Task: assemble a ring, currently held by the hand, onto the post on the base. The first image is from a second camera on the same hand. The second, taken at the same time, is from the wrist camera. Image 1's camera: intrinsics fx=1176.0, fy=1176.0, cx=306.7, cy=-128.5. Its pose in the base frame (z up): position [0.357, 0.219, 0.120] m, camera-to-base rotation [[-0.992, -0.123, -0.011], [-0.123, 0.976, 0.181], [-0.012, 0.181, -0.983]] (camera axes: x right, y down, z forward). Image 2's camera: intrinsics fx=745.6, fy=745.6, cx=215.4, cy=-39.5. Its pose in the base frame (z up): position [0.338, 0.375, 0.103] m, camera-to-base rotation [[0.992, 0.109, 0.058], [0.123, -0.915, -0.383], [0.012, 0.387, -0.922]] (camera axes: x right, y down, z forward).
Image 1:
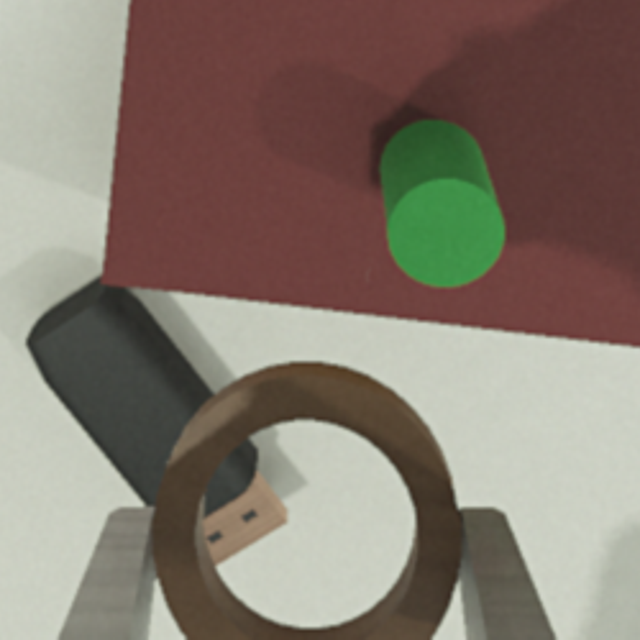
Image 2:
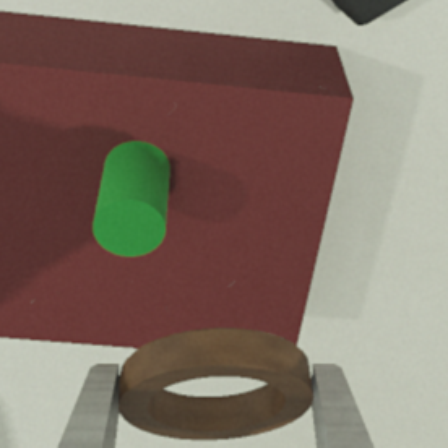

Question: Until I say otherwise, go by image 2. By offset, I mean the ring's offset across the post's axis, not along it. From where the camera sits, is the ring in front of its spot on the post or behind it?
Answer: in front

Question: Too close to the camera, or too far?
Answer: Too close.

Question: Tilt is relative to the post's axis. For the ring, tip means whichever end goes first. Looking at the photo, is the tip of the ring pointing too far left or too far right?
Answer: It's pointing too far left.

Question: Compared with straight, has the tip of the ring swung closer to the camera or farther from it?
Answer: closer

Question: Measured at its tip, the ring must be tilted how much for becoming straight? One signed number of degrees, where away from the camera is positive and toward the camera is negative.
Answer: +17°
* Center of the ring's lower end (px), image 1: (308, 514)
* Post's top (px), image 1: (446, 233)
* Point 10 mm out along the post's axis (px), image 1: (456, 280)
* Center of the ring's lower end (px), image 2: (215, 369)
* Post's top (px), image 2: (129, 228)
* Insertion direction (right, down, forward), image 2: [-0.01, -0.39, 0.92]
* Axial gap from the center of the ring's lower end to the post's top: 34.0 mm
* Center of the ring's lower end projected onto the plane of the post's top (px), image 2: (212, 194)
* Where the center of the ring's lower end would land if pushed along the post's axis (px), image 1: (311, 294)
